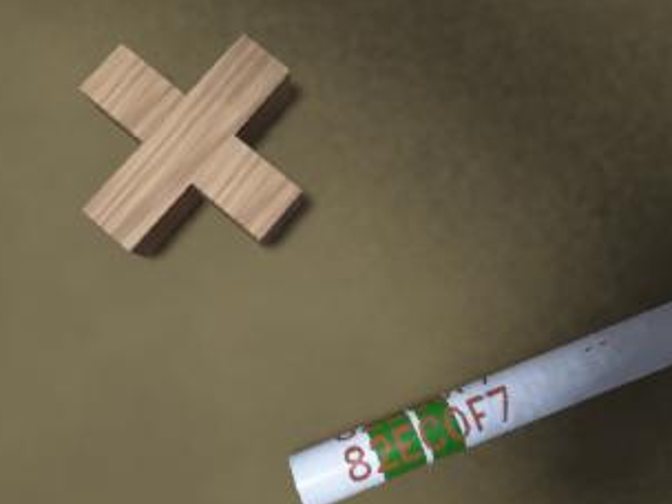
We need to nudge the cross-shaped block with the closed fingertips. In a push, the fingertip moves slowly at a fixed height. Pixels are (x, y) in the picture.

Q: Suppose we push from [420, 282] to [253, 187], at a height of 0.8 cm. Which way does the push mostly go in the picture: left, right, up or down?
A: left

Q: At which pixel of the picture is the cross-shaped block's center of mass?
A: [194, 148]

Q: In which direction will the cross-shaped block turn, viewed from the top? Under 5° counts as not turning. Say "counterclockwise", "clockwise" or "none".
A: none
